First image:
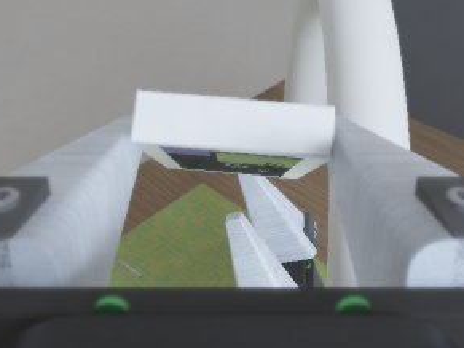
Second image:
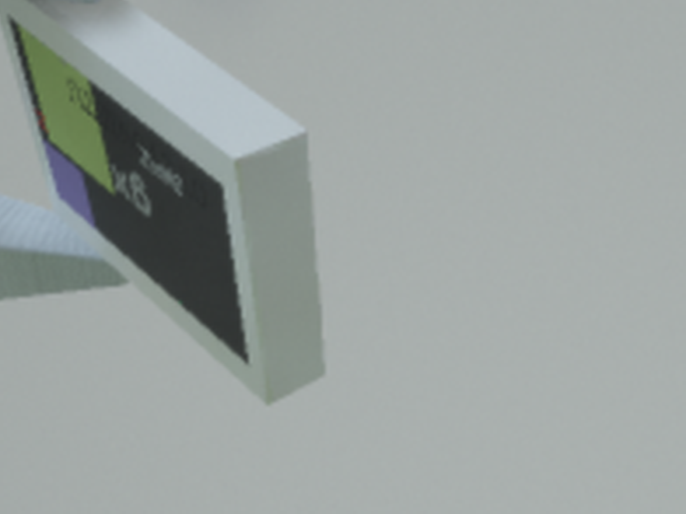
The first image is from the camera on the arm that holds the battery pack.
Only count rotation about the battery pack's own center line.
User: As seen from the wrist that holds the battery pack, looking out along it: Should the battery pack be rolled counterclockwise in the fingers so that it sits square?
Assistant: yes
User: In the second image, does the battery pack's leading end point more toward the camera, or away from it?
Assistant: toward
